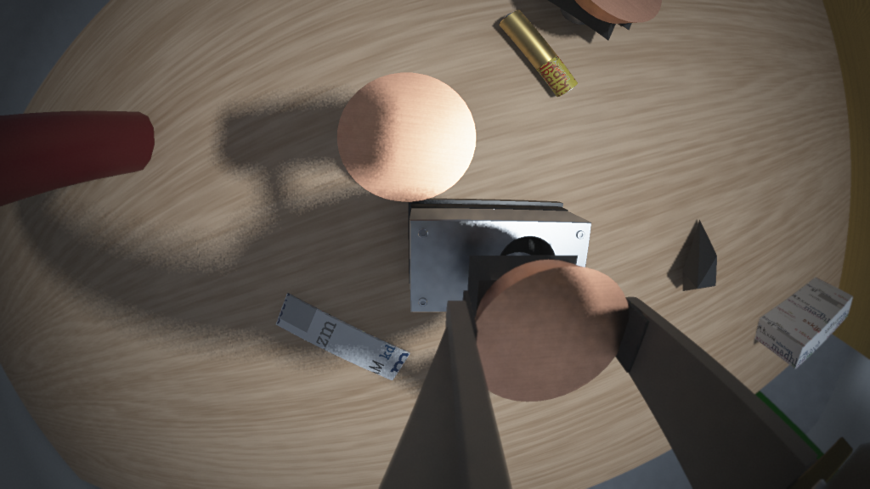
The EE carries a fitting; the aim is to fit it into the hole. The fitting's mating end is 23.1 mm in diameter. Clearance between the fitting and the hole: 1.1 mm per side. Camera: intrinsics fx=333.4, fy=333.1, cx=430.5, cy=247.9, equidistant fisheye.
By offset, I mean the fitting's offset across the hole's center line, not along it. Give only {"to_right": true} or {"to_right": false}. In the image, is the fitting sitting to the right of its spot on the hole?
{"to_right": false}
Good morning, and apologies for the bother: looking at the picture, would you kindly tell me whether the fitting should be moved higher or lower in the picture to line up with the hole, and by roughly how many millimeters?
Higher, by 2.3 mm
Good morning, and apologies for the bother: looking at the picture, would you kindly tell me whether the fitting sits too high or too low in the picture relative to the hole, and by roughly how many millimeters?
Too low, by 2.3 mm
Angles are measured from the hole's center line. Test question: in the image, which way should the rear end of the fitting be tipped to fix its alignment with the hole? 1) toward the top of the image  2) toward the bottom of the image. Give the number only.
1
